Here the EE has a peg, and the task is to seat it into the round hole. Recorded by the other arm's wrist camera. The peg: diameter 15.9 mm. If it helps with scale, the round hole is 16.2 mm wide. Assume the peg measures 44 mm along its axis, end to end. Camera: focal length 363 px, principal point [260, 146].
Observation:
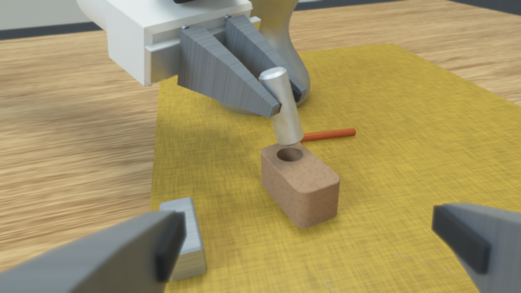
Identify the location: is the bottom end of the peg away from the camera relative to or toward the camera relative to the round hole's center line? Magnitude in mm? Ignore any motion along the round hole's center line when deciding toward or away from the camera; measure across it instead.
0 mm
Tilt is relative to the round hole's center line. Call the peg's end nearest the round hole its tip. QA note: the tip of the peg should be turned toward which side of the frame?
Left
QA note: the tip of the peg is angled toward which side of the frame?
Right
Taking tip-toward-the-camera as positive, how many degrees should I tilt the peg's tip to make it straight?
-4 degrees
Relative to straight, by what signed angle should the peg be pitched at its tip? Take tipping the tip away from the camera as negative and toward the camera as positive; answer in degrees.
-4°
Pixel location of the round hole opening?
[289, 154]
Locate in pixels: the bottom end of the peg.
[291, 140]
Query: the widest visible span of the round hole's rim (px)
27 px
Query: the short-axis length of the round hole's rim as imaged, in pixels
14 px
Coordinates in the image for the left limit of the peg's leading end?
[281, 143]
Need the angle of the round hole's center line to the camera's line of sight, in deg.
58°
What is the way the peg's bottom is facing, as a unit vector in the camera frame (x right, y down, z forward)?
[0.28, 0.86, 0.41]
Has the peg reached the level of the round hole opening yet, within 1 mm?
no
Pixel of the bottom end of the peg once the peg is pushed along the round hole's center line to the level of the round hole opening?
[291, 154]
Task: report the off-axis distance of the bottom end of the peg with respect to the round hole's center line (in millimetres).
1 mm
